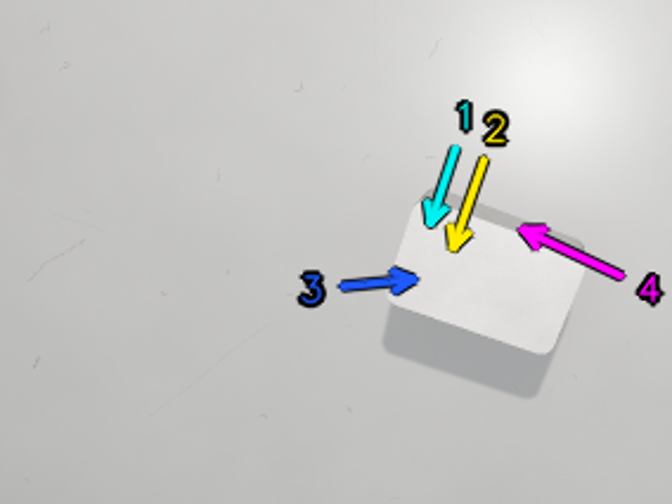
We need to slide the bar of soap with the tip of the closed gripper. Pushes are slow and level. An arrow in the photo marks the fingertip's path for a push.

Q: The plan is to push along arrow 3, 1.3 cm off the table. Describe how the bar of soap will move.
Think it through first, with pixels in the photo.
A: The push goes from (342, 286) to (413, 279).
In the photo, it goes mostly right.
The center of mass is at (488, 271).
The push's line passes through the center of mass.
Pushing right, through the center of mass, slides it with almost no turn.
Answer: It slides along with almost no turn.
